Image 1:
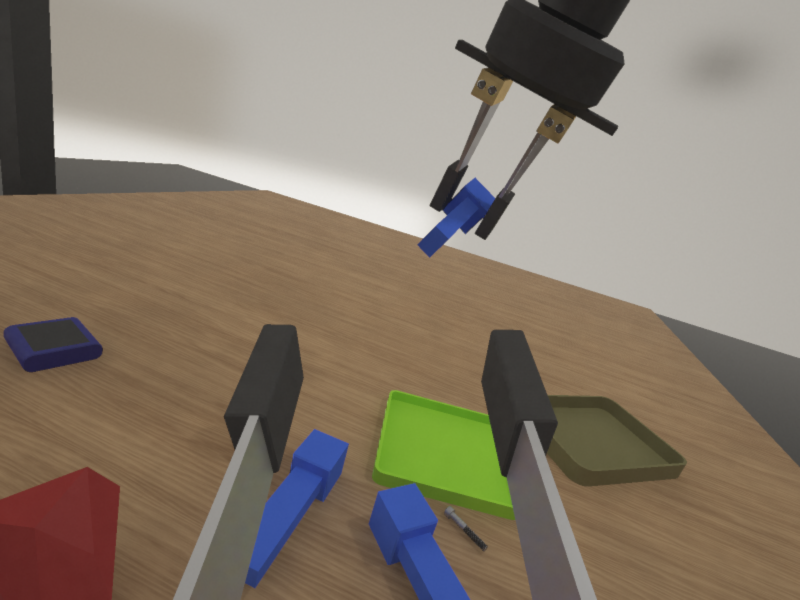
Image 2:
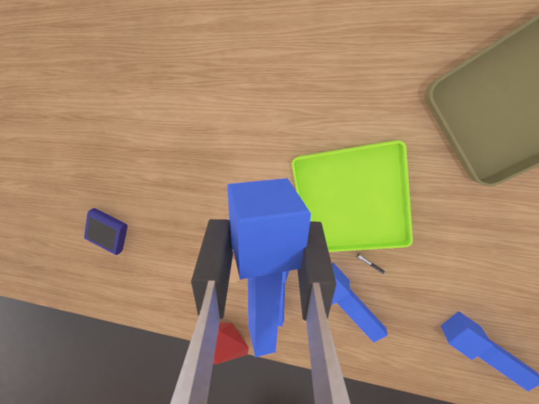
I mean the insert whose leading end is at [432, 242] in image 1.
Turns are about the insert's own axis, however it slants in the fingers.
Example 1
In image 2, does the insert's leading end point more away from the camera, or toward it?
away
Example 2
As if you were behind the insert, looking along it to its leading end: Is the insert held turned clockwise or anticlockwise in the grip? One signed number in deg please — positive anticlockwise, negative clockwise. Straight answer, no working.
15
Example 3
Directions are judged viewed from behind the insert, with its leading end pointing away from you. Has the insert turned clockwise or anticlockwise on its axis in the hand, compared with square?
anticlockwise
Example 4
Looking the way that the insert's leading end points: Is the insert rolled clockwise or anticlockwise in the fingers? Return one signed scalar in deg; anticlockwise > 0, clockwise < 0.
15
